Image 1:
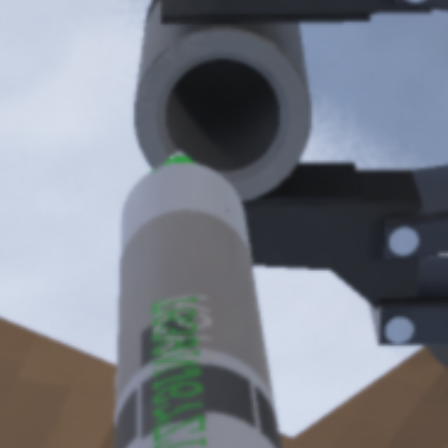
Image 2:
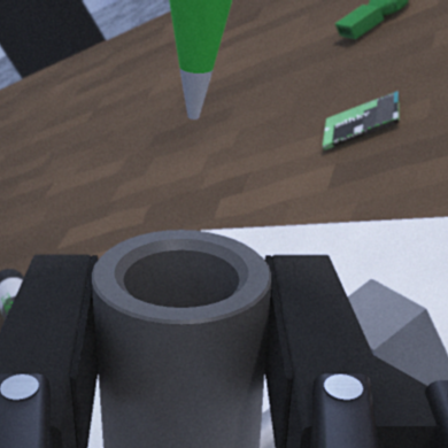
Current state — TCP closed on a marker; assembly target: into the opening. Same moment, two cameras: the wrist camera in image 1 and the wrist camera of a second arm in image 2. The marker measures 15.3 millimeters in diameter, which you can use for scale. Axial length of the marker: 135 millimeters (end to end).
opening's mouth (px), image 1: (222, 119)
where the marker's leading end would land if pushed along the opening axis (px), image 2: (192, 250)
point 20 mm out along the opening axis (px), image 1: (223, 164)
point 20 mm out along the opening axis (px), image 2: (181, 144)
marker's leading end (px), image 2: (193, 117)
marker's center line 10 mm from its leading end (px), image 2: (197, 46)

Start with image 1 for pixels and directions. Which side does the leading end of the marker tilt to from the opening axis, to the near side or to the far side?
far side

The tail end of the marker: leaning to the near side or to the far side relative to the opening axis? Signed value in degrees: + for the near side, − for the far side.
3

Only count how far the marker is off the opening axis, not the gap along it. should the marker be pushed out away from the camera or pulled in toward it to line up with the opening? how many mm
pushed out away from the camera, 1.4 mm

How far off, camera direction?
1.4 mm too close to the camera.
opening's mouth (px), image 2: (181, 270)
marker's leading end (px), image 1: (178, 156)
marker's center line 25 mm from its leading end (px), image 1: (182, 214)
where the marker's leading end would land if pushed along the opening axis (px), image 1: (181, 108)

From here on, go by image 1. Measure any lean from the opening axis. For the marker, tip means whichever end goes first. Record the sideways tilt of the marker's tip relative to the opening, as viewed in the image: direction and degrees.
Left, 2°

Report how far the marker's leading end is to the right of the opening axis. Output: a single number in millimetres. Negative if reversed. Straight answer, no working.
-6.2
